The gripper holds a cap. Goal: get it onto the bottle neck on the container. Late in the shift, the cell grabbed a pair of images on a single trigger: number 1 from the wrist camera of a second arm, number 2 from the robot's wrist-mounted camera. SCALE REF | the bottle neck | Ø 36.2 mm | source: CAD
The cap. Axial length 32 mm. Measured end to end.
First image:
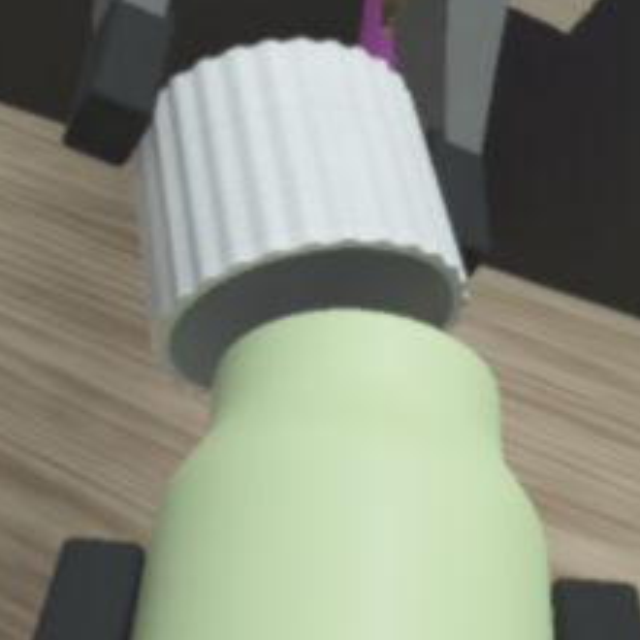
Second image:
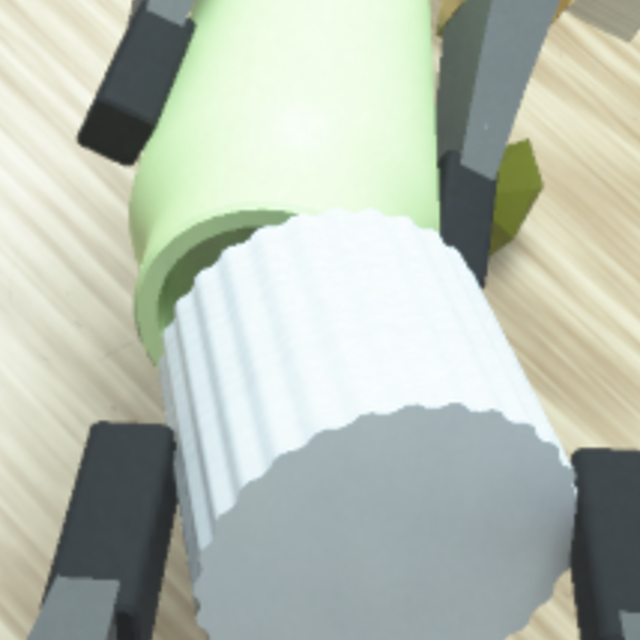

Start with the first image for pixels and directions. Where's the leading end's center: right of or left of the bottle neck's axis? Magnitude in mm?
left, 6 mm
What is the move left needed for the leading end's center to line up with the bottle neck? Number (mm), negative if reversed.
-6
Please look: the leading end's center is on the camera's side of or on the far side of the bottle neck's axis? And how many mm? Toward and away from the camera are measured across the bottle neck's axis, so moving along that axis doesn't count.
camera's side, 4 mm
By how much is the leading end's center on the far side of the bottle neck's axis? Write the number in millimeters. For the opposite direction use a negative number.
-4
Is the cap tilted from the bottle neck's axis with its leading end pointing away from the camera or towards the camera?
away
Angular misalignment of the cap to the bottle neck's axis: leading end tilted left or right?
right
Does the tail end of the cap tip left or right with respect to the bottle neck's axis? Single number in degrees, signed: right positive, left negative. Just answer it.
-15
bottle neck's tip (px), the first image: (355, 392)
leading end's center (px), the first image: (312, 328)
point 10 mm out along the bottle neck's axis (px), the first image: (358, 326)
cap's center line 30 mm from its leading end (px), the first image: (274, 144)
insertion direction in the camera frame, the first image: [-0.09, 0.66, -0.75]
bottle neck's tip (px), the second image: (269, 321)
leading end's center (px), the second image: (323, 347)
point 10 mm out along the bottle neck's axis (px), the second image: (262, 376)
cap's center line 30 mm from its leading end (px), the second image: (388, 546)
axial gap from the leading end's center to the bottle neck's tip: 6 mm
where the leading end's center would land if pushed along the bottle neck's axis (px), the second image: (326, 315)
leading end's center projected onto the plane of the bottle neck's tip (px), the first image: (309, 368)
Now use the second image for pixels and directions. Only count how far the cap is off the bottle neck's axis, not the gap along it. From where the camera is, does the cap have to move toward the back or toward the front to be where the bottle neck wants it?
back
